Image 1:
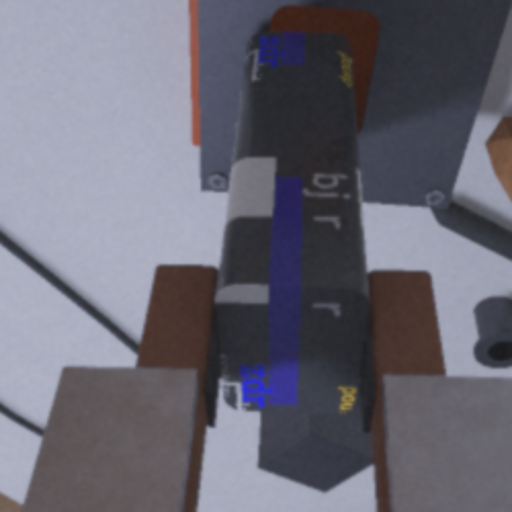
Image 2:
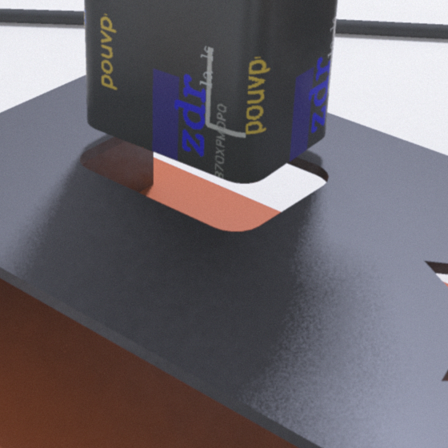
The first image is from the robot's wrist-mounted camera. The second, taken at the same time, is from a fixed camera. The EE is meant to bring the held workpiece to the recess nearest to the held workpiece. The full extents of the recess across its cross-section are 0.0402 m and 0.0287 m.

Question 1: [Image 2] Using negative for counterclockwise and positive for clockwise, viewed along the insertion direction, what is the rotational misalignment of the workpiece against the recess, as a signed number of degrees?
-3.7°
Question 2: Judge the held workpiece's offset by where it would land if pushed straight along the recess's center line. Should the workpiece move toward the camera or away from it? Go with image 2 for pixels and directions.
toward
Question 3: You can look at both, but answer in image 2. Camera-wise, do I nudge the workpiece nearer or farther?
nearer
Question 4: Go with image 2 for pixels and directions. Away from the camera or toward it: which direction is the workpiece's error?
Away from the camera.
